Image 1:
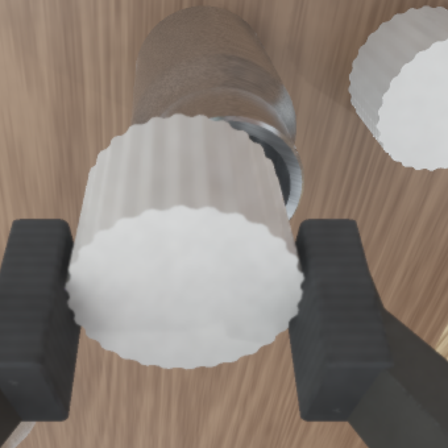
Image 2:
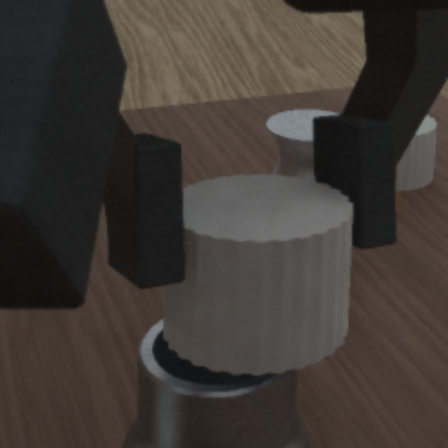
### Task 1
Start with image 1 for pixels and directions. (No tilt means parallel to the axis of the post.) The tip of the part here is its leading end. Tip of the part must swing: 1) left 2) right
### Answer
1
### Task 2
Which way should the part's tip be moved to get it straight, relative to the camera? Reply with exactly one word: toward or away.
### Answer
away
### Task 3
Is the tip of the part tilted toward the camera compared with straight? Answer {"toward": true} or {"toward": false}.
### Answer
{"toward": true}
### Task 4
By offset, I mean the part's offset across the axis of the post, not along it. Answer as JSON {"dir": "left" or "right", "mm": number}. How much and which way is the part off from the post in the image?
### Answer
{"dir": "left", "mm": 9.1}
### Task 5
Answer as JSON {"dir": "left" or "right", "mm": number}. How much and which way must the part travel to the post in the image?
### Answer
{"dir": "right", "mm": 9.1}
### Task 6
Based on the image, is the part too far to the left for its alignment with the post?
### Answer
Yes
